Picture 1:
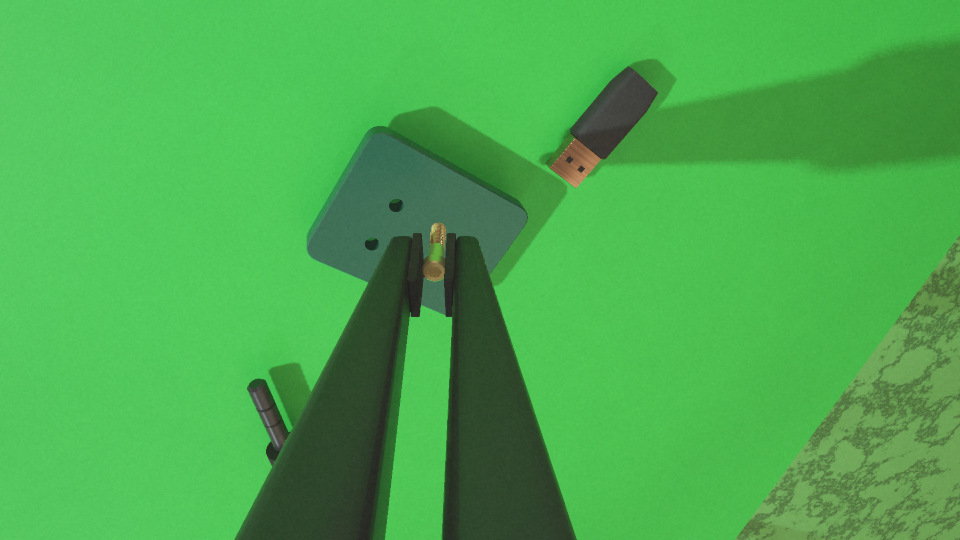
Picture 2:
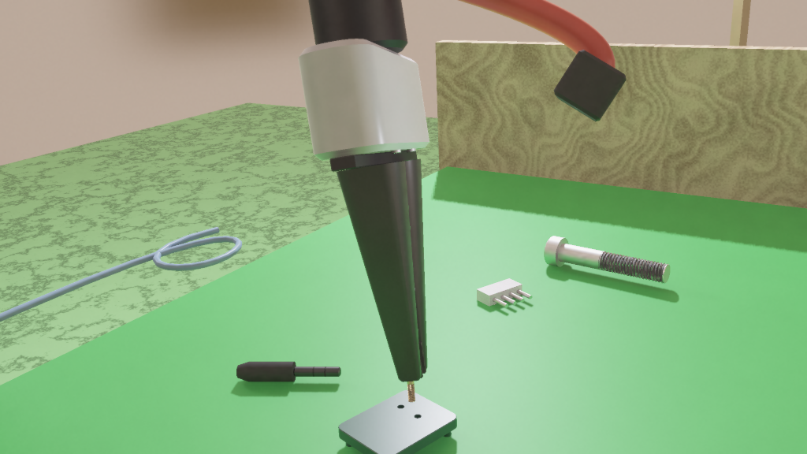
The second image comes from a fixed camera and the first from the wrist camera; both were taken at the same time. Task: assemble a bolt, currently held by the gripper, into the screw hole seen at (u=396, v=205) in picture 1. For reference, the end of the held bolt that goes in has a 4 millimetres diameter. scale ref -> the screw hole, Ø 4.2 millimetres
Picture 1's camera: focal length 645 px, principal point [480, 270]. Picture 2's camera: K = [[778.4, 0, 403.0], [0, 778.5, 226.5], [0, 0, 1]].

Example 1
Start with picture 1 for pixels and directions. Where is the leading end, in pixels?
[438, 228]
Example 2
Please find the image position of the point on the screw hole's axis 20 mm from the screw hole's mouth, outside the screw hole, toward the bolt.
[405, 238]
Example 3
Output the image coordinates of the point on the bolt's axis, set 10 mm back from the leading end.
[436, 249]
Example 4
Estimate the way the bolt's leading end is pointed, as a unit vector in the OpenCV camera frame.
[0.00, -0.58, 0.81]
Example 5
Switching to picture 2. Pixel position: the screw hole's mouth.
[417, 416]
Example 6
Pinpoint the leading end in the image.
[411, 401]
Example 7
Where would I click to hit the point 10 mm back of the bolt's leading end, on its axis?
[410, 383]
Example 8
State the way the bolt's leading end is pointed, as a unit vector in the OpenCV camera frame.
[0.07, 0.99, 0.10]
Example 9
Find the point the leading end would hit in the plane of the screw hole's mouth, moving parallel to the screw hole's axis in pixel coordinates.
[413, 425]
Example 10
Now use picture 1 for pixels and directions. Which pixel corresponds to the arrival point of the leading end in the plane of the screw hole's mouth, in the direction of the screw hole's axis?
[429, 204]
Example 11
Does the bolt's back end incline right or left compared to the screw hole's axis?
Left
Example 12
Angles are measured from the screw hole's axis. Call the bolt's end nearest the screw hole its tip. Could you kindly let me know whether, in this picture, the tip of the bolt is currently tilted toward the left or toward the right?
The tip is tilted toward the right.
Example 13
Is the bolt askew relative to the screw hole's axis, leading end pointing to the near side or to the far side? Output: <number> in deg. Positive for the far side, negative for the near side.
-1.3
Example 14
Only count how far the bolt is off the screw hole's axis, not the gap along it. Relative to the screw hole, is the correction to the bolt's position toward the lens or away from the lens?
Toward the lens
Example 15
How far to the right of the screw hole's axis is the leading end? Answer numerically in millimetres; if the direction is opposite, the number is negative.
9.1
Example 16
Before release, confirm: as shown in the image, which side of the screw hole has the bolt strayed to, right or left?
Right
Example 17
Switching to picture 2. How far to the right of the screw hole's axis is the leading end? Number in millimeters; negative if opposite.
-2.8
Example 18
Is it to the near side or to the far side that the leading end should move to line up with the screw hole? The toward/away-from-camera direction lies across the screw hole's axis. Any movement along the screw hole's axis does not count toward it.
Far side
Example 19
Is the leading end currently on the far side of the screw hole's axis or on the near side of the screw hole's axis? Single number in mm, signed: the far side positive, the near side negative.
-9.1
